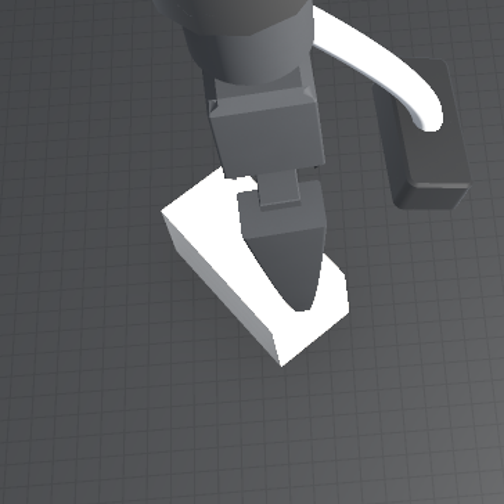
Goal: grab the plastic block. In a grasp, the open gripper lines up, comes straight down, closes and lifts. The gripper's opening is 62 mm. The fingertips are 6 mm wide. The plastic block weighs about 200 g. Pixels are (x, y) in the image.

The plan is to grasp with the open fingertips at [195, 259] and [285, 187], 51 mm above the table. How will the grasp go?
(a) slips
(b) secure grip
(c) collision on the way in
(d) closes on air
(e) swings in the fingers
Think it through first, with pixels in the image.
Way in: clear.
Between the pads: nothing. They close 3 mm short of it.
Answer: d
